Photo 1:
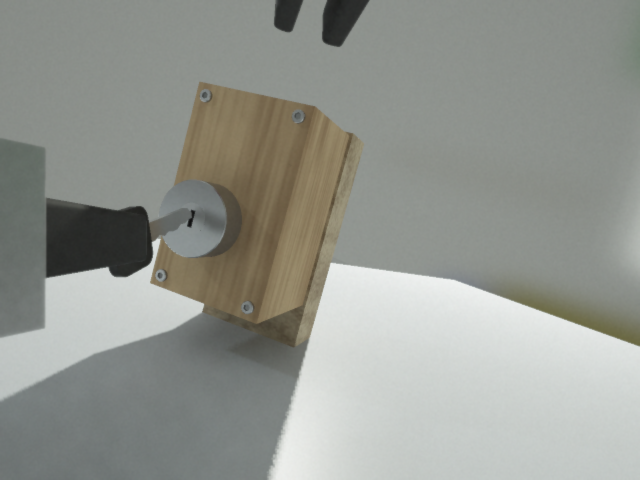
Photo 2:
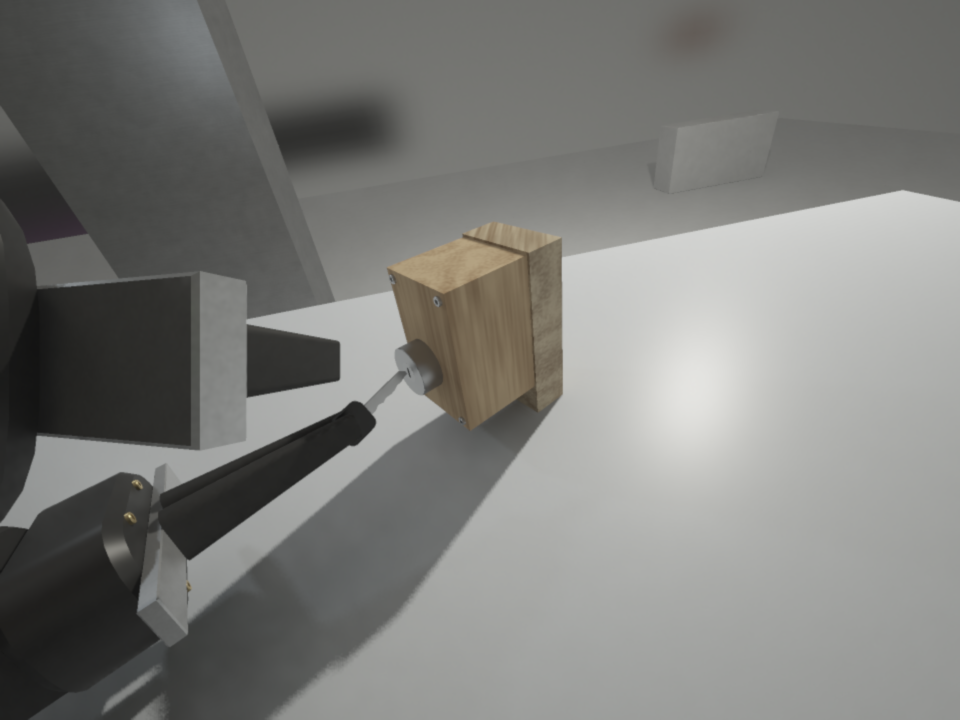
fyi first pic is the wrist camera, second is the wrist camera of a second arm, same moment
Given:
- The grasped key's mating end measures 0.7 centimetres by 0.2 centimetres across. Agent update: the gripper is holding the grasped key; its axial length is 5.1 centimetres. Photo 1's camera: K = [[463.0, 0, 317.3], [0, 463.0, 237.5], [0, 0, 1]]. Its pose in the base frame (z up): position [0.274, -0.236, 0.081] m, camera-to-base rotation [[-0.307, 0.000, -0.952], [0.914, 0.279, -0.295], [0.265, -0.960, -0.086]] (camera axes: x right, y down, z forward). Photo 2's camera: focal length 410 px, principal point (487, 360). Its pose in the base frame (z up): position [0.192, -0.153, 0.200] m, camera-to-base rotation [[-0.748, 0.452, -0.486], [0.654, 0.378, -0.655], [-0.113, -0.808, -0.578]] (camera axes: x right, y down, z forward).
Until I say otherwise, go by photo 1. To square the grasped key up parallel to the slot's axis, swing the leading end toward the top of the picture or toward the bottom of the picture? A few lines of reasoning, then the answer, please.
Leading end at (189, 215)
20 mm back along its center line: (163, 226)
If it were straight, that would be at (157, 212)
The difference has a component of 13.1 px toward the bottom of the picture
At about 2.78 px/mm, that's 13.1 / 2.78 = 4.7 mm
Its rear end leans asin(4.7 / 20) = 14° that way, so its leading end points toward the top of the picture
So: Down

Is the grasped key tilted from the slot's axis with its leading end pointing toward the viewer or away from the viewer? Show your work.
Leading end at (189, 215)
20 mm back along its center line: (163, 226)
If it were straight, that would be at (157, 212)
The difference has a component of 5.7 px toward the viewer
At about 2.36 px/mm, that's 5.7 / 2.36 = 2.4 mm
Its rear end leans asin(2.4 / 20) = 7° that way, so its leading end points away from the viewer
So: Away

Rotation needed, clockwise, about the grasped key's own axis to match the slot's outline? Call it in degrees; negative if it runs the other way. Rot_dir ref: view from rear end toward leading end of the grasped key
16
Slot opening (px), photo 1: (191, 218)
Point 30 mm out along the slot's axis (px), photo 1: (141, 215)
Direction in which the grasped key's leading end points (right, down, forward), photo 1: [0.20, -0.24, 0.95]
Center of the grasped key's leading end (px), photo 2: (405, 372)
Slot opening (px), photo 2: (408, 372)
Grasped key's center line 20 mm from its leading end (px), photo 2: (381, 396)
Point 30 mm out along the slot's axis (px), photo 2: (363, 397)
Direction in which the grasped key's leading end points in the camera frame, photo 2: [0.59, -0.67, 0.46]
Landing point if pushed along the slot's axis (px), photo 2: (408, 370)
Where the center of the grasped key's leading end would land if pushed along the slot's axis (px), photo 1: (192, 215)
